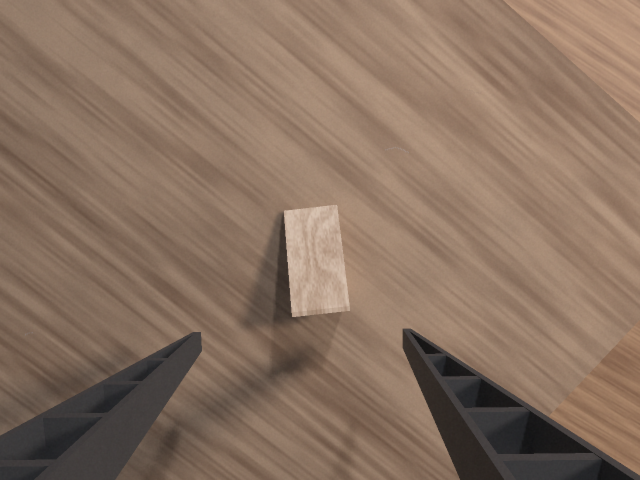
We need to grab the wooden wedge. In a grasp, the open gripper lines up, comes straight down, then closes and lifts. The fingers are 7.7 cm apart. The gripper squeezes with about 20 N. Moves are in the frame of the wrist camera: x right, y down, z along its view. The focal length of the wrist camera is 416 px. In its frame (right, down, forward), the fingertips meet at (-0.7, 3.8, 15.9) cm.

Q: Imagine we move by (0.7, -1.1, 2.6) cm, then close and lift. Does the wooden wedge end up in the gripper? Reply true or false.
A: true

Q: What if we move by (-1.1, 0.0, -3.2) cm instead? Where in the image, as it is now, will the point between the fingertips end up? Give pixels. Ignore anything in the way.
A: (260, 364)

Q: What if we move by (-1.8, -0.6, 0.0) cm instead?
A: (254, 325)

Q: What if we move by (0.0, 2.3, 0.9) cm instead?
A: (302, 390)
